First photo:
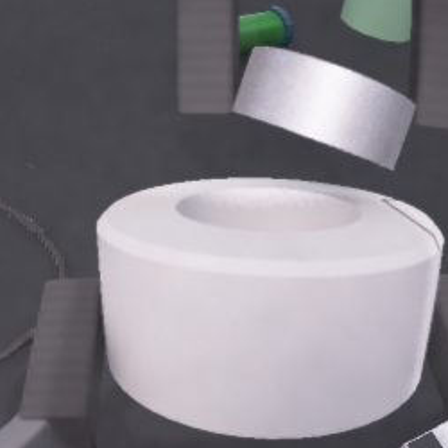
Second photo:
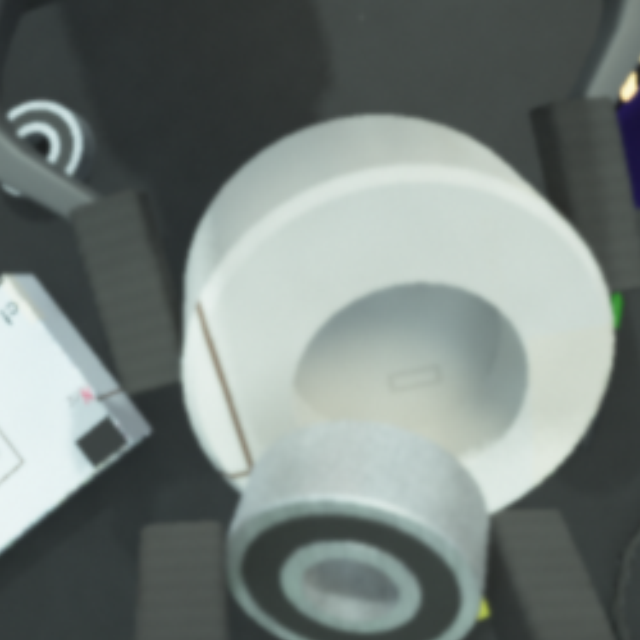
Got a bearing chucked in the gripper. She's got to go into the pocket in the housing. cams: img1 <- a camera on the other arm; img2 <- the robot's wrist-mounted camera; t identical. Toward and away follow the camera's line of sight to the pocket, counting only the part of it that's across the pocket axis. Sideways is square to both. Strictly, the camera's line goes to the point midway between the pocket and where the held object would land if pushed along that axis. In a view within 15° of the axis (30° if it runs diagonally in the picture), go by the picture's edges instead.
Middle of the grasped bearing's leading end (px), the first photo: x=312, y=139
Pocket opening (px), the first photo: x=268, y=206
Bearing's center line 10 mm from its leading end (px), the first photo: x=331, y=86
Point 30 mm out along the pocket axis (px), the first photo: x=271, y=20
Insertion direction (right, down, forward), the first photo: [0.01, 0.89, 0.45]
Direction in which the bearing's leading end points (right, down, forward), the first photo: [-0.30, 0.87, 0.38]
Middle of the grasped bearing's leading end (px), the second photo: x=366, y=514
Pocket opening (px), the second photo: x=413, y=391
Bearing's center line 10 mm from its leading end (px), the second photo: x=352, y=577
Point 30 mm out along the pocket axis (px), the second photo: x=474, y=562
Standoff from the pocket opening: 10.2 mm
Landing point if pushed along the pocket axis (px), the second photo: x=354, y=463
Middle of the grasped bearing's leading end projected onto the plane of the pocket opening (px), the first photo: x=310, y=195
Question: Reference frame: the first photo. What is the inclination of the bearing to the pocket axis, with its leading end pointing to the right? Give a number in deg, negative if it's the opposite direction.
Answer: -17
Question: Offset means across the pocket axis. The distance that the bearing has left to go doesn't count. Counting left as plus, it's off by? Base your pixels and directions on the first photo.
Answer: -7.1 mm
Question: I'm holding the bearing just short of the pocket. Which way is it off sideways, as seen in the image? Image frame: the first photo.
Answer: Right.
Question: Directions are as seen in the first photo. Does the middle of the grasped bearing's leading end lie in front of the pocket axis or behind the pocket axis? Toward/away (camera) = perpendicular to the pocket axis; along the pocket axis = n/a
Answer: Behind
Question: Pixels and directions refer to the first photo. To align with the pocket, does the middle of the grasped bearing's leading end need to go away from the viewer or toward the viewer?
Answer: Toward
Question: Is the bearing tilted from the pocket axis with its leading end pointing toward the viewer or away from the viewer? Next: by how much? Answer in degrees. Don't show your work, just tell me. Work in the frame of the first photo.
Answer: Toward, 6°
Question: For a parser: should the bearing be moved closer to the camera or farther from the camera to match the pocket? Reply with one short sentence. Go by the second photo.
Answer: It should be moved closer to the camera.
